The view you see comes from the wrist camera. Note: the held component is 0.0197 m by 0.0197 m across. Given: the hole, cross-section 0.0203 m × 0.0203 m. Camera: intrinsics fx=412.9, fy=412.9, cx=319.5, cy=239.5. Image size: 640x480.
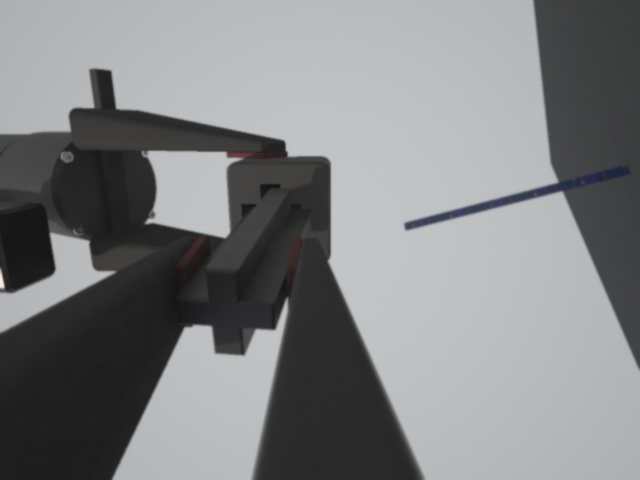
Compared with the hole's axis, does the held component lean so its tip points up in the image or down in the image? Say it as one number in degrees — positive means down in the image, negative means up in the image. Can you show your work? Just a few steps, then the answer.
Tip at [281, 217]
50 mm back along its center line: [237, 293]
If it were straight, that would be at [253, 266]
The difference has a component of 27.6 px down in the image
At about 4.43 px/mm, that's 27.6 / 4.43 = 6.2 mm
Its back end leans asin(6.2 / 50) = 7° that way, so its tip points up in the image
=> -7
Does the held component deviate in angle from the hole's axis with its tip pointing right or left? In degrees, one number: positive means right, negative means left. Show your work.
Tip at [281, 217]
50 mm back along its center line: [237, 293]
If it were straight, that would be at [253, 266]
The difference has a component of 17.9 px left
At about 4.68 px/mm, that's 17.9 / 4.68 = 3.8 mm
Its back end leans asin(3.8 / 50) = 4° that way, so its tip points right
=> 4
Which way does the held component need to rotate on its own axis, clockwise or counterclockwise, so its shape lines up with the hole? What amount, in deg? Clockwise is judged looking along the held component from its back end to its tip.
counterclockwise, 1°
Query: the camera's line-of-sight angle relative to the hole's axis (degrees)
14°
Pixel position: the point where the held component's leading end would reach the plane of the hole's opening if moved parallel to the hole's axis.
[283, 213]
